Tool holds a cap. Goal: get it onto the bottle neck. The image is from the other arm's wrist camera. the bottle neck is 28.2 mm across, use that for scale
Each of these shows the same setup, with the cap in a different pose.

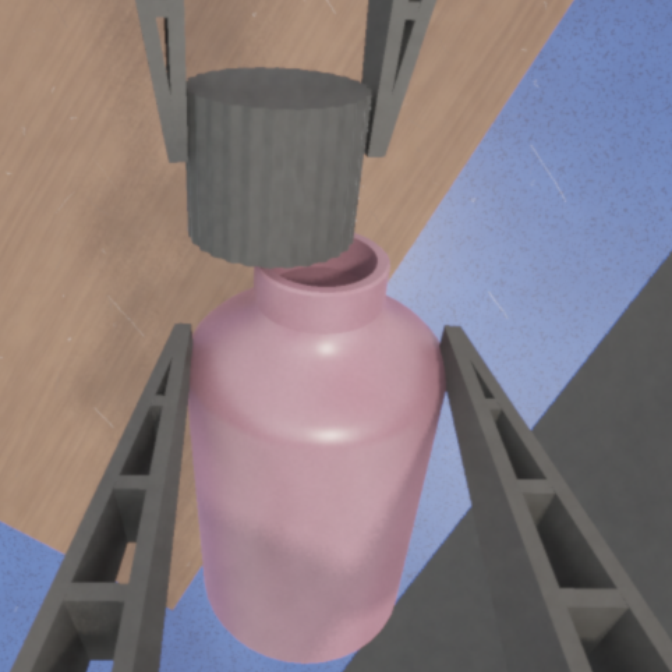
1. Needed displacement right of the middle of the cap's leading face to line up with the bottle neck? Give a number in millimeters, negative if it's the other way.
+11

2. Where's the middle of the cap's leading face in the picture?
(270,231)

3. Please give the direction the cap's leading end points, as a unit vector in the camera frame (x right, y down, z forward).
[-0.03, 0.81, 0.58]

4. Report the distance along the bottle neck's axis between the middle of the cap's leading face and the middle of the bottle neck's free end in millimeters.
2 mm

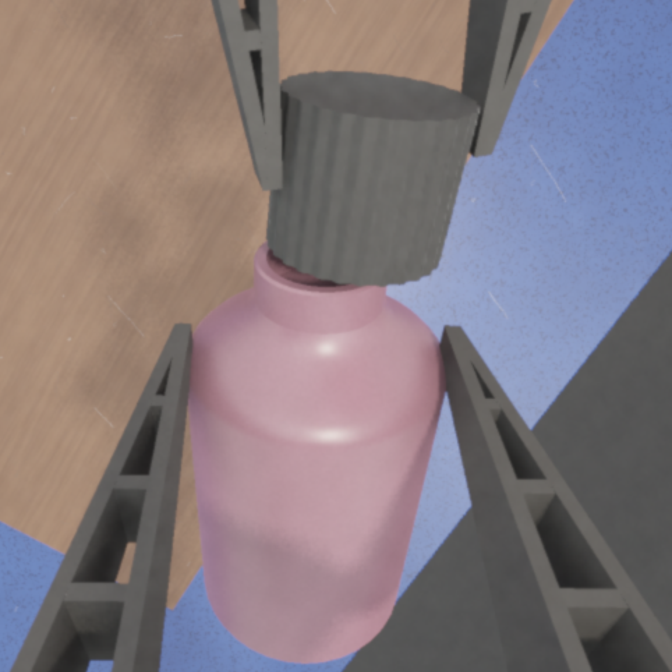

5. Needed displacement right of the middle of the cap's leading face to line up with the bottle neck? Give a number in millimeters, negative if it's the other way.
-6

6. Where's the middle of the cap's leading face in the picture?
(352,244)

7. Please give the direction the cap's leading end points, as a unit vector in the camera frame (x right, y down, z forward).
[-0.07, 0.81, 0.58]

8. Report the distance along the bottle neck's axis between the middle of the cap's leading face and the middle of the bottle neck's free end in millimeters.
3 mm

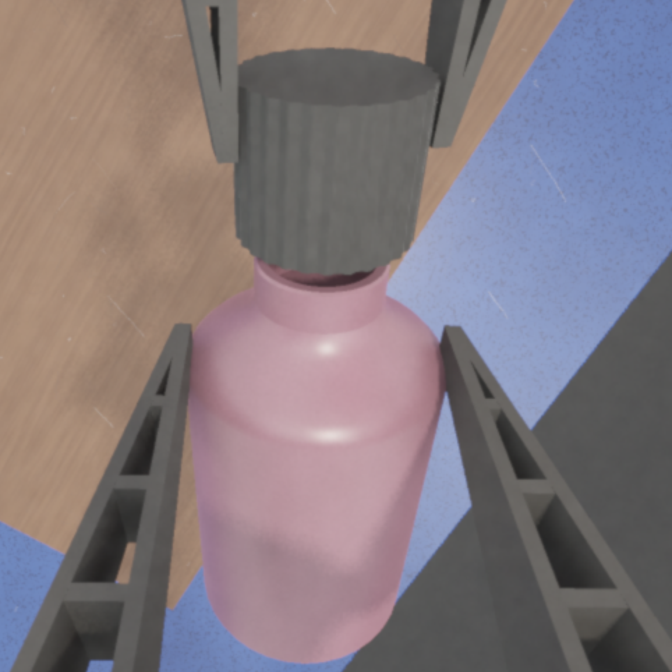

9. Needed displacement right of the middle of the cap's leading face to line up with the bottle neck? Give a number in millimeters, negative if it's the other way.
0

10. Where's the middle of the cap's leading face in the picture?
(323,229)

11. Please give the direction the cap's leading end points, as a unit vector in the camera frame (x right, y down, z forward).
[0.00, 0.77, 0.63]

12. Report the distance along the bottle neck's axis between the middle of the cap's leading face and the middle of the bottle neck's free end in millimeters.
6 mm

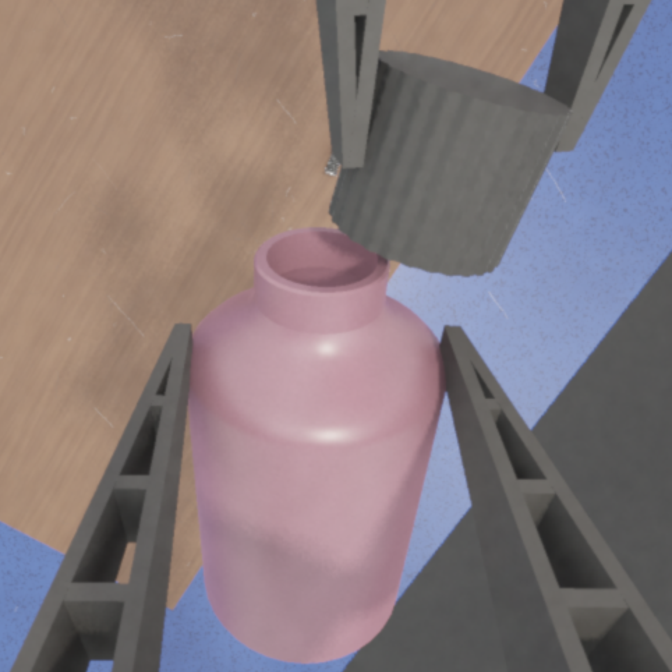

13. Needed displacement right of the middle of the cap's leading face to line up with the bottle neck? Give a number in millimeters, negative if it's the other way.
-18

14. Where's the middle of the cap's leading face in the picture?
(413,232)

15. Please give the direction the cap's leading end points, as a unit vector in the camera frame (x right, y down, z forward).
[-0.22, 0.79, 0.57]

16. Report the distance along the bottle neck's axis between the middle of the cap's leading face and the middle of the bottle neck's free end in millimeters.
6 mm

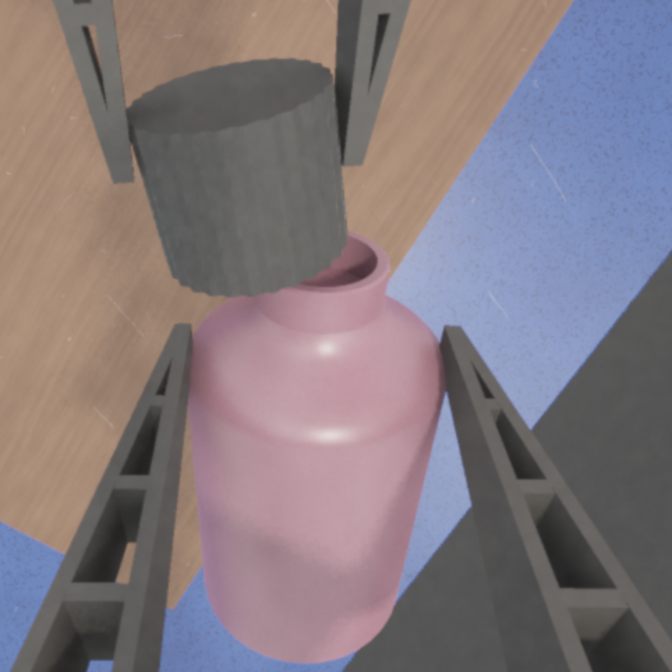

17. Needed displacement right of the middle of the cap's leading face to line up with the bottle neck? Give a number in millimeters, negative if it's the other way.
+13

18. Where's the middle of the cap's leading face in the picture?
(256,246)

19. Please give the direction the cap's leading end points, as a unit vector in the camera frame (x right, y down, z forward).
[0.17, 0.76, 0.63]

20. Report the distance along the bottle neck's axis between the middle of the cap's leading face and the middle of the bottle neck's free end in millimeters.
5 mm
